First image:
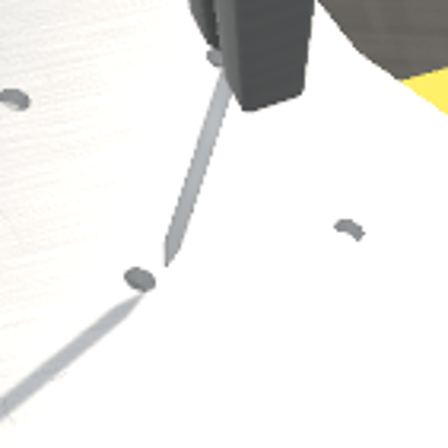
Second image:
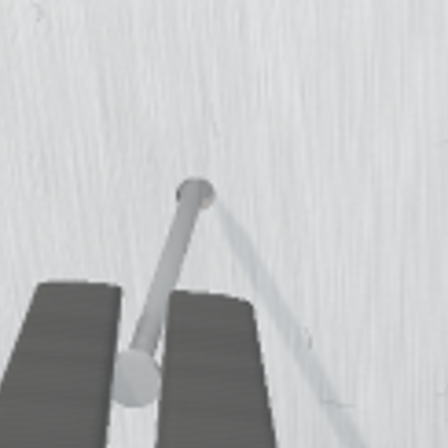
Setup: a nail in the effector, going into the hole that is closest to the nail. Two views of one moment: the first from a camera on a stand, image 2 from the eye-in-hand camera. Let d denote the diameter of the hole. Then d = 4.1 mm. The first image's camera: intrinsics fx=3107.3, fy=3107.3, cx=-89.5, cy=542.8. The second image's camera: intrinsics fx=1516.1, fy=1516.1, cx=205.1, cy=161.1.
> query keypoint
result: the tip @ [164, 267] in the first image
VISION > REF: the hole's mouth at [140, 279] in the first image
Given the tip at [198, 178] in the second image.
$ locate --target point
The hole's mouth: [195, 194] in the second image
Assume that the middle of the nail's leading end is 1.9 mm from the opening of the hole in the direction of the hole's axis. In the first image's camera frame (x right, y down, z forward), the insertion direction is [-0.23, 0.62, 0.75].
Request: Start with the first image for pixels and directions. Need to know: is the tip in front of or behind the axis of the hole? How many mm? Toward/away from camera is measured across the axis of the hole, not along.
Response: 1.7 mm behind
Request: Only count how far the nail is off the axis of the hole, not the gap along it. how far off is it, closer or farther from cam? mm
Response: farther, 1.7 mm
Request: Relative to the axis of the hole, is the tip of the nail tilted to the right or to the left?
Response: right
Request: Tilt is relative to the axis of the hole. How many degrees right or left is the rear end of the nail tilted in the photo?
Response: 4° left.
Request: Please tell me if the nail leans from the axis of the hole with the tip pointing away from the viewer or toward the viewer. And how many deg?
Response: 6 degrees toward
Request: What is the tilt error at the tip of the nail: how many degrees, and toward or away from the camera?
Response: 6° toward the camera
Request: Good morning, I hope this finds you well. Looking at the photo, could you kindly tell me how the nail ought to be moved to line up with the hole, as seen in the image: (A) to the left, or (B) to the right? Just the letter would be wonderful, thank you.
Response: A
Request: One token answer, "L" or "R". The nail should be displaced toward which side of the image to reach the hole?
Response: L
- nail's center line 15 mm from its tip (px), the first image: [197, 170]
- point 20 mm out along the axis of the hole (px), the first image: [189, 163]
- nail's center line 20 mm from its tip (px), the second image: [169, 268]
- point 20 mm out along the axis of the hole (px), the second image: [192, 288]
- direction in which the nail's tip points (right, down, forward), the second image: [0.13, -0.40, 0.91]
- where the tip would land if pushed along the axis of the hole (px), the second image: [198, 171]
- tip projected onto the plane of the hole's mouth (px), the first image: [160, 278]
